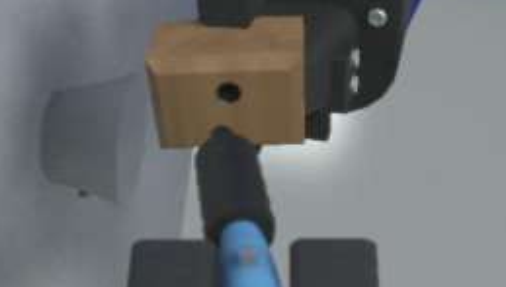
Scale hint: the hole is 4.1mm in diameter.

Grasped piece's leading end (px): [221, 134]
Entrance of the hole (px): [228, 93]
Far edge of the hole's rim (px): [227, 102]
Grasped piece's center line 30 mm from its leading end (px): [245, 261]
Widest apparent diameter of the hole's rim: 24 px
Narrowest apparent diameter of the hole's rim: 20 px
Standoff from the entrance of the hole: 15.3 mm
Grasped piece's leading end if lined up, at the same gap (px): [221, 146]
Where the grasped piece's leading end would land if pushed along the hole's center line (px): [229, 81]
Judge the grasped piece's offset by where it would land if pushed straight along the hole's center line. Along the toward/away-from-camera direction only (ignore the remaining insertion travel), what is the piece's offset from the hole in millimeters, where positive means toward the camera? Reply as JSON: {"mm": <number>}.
{"mm": 2.3}
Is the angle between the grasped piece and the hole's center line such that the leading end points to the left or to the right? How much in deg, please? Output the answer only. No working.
Left, 9°
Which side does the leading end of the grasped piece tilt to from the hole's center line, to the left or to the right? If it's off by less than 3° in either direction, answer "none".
Left
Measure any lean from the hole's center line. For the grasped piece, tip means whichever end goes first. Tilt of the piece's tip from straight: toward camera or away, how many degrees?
Away, 7°
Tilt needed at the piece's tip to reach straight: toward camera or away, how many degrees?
Toward, 7°
